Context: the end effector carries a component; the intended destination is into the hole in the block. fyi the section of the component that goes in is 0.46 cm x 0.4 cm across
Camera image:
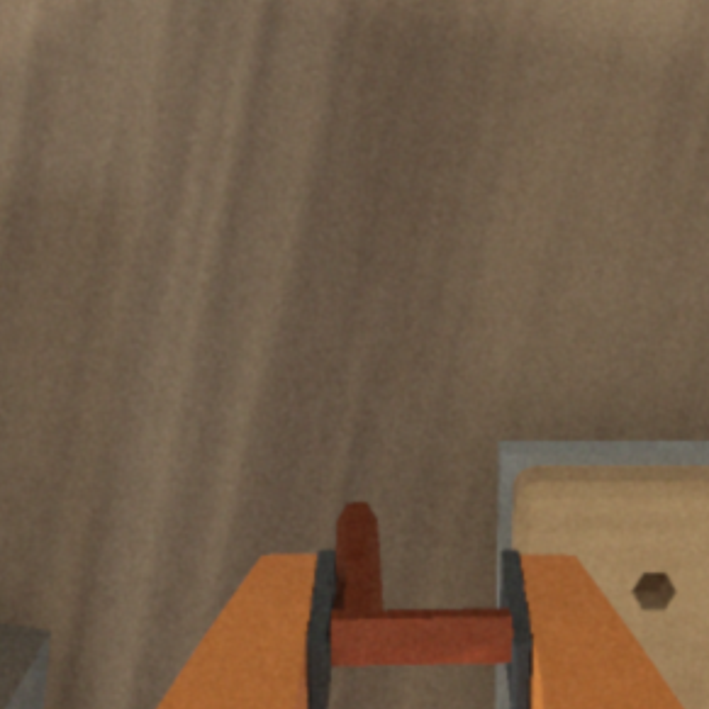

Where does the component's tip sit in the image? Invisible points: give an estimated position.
[357, 519]
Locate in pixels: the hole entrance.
[654, 591]
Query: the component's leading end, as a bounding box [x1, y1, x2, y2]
[338, 501, 376, 537]
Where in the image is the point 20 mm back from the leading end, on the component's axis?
[357, 575]
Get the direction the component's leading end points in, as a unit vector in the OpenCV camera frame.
[-0.04, -0.06, 1.00]
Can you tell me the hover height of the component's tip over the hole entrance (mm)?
6
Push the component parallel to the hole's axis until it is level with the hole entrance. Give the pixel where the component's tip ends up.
[359, 502]
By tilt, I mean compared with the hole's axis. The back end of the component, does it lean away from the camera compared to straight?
No
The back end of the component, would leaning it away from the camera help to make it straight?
Yes
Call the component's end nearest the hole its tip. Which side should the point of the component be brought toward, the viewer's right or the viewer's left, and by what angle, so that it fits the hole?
The viewer's right, 3°
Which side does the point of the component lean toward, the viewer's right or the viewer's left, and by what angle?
The viewer's left, 3°
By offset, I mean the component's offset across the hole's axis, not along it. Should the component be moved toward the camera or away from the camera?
away from the camera
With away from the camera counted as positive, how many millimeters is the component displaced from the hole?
-17 mm
